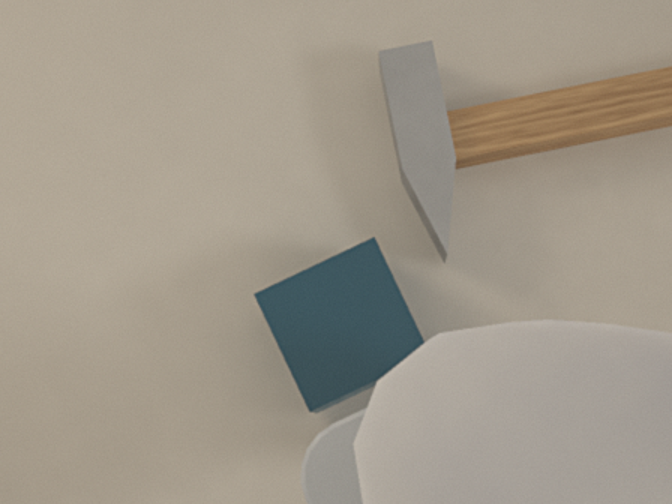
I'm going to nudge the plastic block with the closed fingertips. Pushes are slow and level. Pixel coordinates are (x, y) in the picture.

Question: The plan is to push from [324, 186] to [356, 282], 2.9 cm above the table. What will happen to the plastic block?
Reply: It slides, and turns clockwise by about 10° (seen from above).
